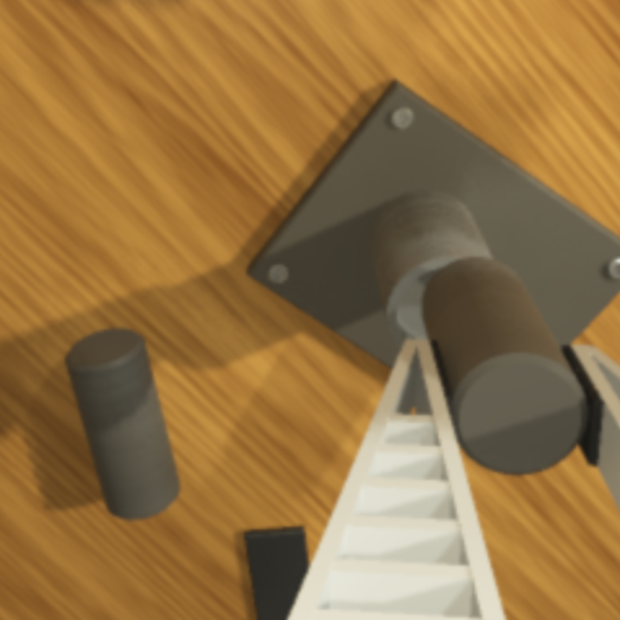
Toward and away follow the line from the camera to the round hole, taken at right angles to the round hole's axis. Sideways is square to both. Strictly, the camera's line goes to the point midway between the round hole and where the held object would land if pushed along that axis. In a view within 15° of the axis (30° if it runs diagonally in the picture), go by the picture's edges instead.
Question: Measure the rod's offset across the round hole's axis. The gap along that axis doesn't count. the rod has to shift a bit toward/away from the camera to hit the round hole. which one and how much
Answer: away, 5.6 mm
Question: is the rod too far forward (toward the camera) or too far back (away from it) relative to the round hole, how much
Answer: too far forward, 5.6 mm
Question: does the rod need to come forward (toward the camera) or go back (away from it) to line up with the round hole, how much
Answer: back, 5.6 mm
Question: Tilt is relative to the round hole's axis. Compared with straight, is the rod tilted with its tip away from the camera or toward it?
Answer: It's tilted with its tip away from the camera.
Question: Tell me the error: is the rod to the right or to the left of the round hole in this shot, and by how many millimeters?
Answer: To the right, 5.1 millimeters
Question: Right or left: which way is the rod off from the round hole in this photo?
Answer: It's off to the right.
